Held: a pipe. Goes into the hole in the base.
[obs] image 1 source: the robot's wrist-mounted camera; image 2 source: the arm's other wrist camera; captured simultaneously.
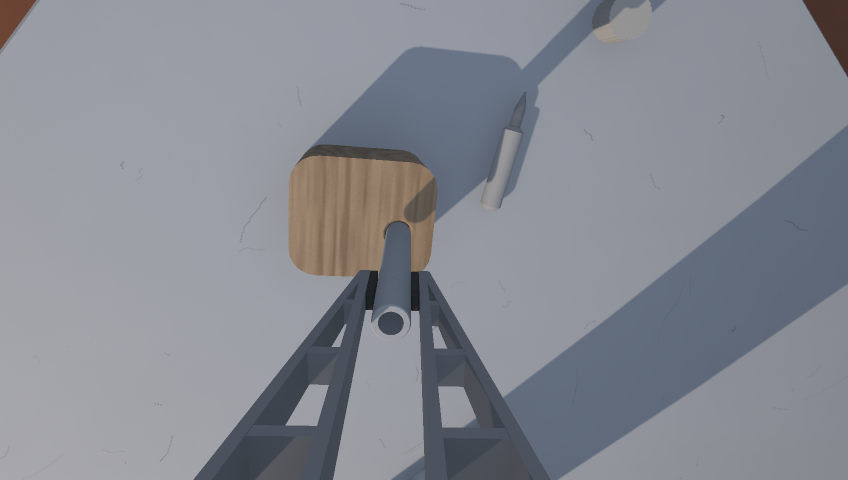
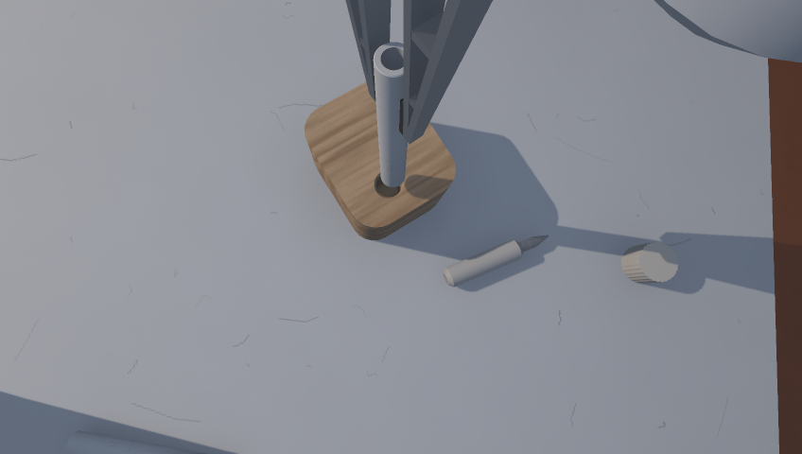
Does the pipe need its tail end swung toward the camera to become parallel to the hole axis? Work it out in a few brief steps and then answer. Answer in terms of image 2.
Leading end at x=392, y=175
50 mm back along its center line: x=393, y=116
If it were straight, that would be at x=403, y=130
The difference has a component of 12.2 px away from the camera
At about 3.04 px/mm, that's 12.2 / 3.04 = 4.0 mm
Its tail end leans asin(4.0 / 50) = 5° that way, so its leading end points toward the camera
So: Yes

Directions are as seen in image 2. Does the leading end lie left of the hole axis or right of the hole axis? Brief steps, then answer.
Leading end at x=392, y=175, hole at x=389, y=184
Gap along the axis ≈ 7.3 mm
Pushed straight in, it lands at x=391, y=180
Its miss has a component of 2.0 px right
Scale that way ≈ 2.29 px/mm
Offset = 2.0 / 2.29 = 0.9 mm
So: Right

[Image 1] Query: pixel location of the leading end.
x=398, y=234

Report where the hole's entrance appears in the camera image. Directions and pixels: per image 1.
x=398, y=233

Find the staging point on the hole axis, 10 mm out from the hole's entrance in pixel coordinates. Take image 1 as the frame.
x=400, y=240

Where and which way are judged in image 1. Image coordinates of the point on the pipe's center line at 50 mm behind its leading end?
x=394, y=280

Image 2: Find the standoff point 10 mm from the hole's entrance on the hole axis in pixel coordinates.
x=390, y=177

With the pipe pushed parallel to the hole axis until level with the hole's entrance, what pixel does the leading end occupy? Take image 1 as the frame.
x=396, y=229

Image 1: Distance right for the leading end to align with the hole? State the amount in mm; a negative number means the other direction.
0.0

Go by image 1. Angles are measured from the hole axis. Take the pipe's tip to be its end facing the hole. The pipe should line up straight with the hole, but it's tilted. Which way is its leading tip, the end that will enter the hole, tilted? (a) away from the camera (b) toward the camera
a

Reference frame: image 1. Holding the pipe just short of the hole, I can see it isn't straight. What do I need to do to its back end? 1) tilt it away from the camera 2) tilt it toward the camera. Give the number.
1
